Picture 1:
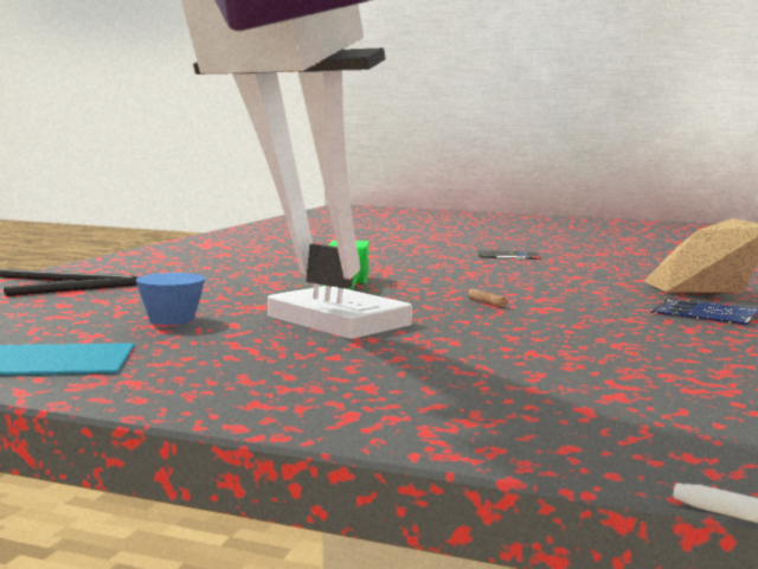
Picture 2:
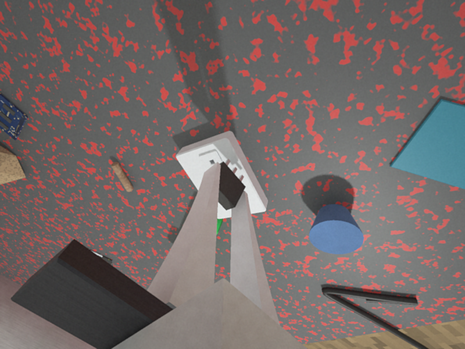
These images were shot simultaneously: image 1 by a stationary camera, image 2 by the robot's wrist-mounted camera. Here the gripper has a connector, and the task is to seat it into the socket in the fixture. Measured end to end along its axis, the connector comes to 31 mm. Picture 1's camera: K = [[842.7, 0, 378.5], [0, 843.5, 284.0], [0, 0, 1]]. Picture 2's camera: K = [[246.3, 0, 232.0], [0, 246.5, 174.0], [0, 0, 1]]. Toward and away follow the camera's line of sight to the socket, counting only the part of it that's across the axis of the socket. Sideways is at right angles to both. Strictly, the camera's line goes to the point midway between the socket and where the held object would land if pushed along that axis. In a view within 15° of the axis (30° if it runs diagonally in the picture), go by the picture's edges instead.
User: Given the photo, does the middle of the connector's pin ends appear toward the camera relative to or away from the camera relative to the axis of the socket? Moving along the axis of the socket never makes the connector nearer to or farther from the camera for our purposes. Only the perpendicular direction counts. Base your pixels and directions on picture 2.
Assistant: toward

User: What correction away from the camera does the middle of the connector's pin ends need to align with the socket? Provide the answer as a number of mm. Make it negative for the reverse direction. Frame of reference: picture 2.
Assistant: 12.0

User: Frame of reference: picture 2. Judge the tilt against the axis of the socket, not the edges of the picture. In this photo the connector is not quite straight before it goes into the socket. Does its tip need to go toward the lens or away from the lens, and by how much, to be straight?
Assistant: Away from the lens, 5°

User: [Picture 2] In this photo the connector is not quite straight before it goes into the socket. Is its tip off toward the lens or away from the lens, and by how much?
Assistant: Toward the lens, 5°

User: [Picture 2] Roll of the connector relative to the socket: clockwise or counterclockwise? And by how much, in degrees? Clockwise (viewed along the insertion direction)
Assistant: counterclockwise, 15 deg

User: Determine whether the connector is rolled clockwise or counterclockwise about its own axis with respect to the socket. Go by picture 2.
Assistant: counterclockwise
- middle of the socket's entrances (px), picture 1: [350, 302]
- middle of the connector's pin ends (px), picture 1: [327, 301]
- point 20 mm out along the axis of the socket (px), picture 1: [351, 267]
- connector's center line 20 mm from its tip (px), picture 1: [330, 265]
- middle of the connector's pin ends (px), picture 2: [235, 168]
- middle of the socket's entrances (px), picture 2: [216, 170]
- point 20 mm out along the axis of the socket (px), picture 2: [208, 186]
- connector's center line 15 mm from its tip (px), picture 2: [227, 181]
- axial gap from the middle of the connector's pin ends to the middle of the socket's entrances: 2.7 mm
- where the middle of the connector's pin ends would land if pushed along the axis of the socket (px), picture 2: [236, 166]
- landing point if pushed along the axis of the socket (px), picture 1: [326, 306]

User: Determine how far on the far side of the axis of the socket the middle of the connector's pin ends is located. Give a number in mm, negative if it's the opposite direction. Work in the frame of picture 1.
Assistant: -10.6

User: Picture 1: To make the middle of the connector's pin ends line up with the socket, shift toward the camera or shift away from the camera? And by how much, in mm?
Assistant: away, 10.6 mm
